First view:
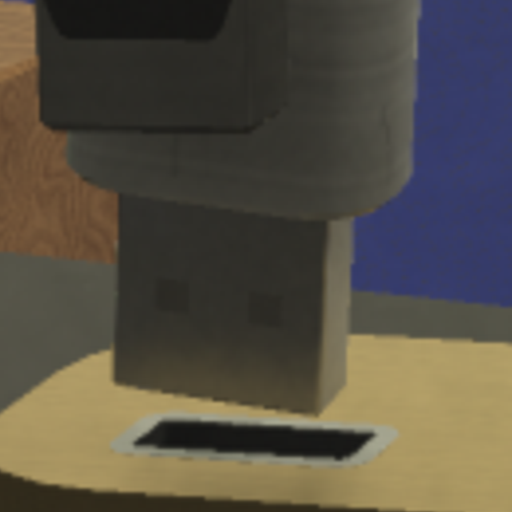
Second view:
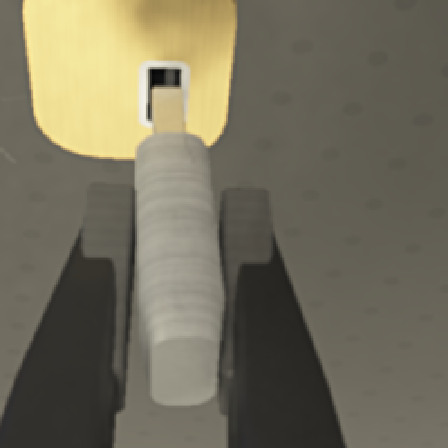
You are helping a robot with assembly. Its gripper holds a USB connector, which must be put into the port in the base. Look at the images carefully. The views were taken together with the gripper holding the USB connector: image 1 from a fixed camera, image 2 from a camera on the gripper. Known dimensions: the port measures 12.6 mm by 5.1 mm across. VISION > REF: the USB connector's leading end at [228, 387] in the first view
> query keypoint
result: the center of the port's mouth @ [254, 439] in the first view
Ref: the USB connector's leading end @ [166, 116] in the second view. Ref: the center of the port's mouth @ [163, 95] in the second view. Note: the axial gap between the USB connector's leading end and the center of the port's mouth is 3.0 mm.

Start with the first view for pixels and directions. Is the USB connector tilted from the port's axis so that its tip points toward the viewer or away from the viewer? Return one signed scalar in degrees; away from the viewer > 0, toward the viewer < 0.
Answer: 6.3
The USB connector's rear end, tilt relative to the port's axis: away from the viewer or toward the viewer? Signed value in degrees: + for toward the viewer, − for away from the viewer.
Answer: 6.3
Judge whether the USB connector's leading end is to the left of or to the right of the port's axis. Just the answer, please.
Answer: left
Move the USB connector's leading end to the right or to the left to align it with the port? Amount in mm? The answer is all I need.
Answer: right, 1.3 mm
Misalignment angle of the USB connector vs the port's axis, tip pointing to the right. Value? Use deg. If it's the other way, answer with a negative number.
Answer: -3.4
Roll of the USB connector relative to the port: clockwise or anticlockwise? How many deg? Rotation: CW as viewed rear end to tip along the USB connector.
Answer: anticlockwise, 1.0°
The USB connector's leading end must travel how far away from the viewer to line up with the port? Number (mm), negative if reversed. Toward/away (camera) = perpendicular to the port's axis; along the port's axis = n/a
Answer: 0.1
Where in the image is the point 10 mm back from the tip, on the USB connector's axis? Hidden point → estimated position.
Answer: [236, 212]
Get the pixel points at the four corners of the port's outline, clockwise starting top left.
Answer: [128, 447], [163, 418], [380, 432], [348, 461]
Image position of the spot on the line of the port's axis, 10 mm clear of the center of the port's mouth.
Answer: [250, 259]
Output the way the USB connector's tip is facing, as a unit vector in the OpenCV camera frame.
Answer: [-0.06, 0.98, 0.16]
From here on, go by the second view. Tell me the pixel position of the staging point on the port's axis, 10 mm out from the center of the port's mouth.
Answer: [161, 147]
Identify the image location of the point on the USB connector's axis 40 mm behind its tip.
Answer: [182, 355]
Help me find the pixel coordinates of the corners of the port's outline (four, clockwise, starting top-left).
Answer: [147, 66], [182, 67], [179, 123], [146, 121]
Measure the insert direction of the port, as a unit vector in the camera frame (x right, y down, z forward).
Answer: [0.02, -0.68, 0.73]
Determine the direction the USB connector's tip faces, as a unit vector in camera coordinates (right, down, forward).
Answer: [-0.06, -0.61, 0.79]
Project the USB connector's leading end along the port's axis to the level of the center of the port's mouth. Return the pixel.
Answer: [167, 101]
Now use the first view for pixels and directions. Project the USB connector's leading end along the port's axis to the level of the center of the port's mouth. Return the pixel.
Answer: [230, 442]
